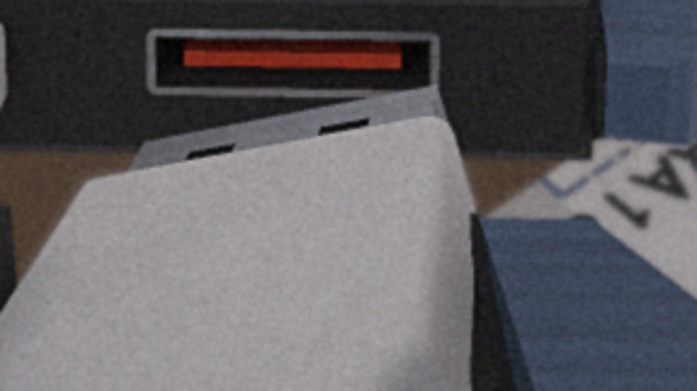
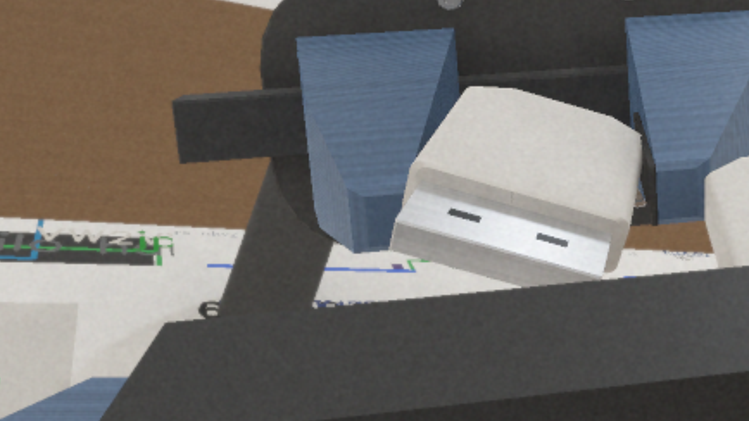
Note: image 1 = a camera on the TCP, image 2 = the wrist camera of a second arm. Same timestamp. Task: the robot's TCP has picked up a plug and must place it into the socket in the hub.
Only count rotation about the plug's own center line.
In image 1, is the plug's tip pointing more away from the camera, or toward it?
Away
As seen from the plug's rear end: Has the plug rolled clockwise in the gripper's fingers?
No
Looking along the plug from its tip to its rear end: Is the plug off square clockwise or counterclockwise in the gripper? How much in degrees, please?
Clockwise, 18 degrees
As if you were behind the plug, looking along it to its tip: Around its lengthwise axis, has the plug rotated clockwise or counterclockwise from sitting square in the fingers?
Counterclockwise
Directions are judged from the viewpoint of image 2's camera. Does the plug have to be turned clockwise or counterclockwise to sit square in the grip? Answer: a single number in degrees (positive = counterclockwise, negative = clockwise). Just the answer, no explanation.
18
